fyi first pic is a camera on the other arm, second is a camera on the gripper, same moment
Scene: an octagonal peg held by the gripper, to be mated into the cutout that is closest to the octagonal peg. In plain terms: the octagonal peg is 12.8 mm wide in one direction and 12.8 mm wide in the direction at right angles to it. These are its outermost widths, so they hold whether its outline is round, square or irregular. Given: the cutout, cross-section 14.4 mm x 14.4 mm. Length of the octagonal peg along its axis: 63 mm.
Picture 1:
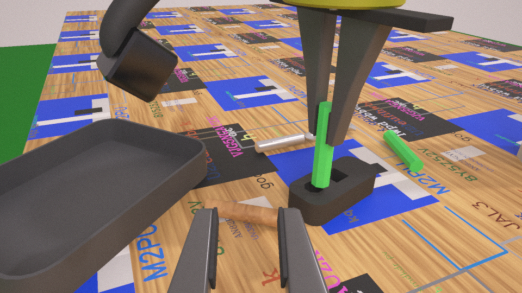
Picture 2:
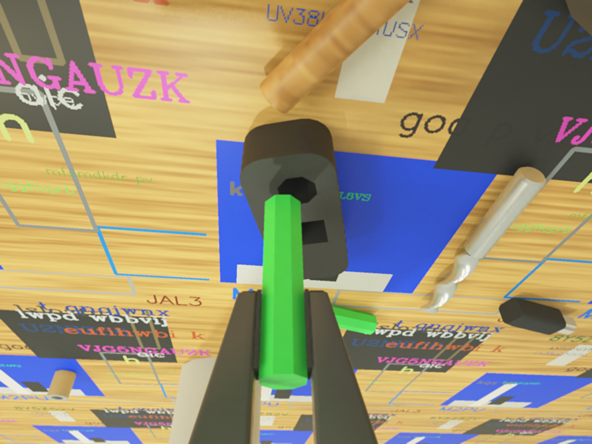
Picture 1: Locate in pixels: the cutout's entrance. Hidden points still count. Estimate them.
(313, 186)

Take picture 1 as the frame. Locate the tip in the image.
(320, 182)

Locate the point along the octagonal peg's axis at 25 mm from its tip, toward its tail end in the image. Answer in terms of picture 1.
(323, 154)

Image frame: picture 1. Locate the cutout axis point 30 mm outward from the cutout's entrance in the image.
(317, 153)

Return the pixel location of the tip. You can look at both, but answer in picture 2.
(282, 206)

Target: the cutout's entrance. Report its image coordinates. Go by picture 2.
(297, 191)

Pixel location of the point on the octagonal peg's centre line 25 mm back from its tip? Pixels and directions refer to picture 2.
(282, 263)

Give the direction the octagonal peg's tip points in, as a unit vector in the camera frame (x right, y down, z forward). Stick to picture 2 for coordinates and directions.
[-0.02, -0.77, 0.63]

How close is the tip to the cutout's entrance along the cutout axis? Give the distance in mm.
6.7 mm

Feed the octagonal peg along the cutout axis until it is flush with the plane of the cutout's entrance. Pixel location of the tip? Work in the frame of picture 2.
(282, 193)

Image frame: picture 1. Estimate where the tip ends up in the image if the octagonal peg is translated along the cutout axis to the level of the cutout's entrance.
(319, 190)

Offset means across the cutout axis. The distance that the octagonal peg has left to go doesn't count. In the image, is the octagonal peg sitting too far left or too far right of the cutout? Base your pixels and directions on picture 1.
Right

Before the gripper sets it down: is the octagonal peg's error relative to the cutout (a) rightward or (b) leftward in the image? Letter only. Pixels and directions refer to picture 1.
a
